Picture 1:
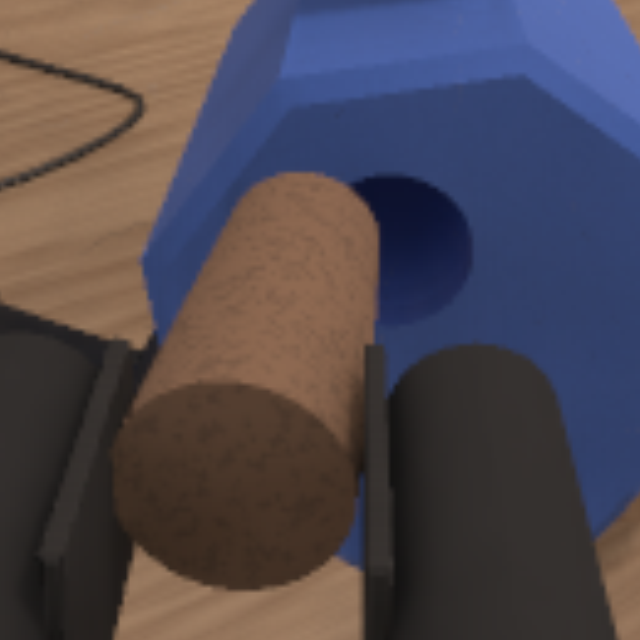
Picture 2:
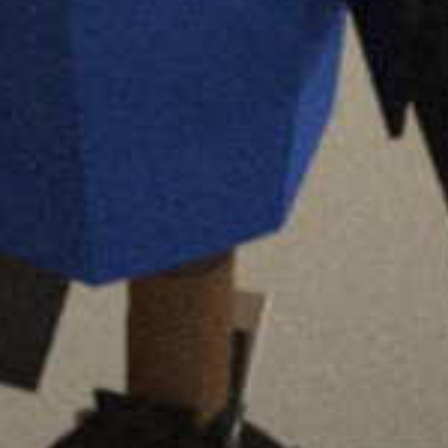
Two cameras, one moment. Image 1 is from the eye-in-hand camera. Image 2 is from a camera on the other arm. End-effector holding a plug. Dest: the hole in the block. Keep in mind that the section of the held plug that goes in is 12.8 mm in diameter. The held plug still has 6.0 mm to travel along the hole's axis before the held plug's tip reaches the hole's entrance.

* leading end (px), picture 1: (302, 243)
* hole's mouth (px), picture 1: (390, 252)
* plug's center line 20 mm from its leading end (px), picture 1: (267, 366)
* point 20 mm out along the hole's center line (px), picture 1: (389, 368)
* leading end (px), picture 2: (182, 240)
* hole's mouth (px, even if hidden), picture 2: (170, 160)
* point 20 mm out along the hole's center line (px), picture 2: (169, 259)
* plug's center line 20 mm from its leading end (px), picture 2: (179, 333)
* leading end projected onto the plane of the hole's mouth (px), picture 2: (183, 208)
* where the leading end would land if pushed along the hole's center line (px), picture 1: (307, 214)

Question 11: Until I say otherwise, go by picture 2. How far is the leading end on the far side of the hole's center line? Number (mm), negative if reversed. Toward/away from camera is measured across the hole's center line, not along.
-7.0

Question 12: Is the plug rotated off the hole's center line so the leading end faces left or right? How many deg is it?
1° right

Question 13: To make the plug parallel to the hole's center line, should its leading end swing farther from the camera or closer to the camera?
closer
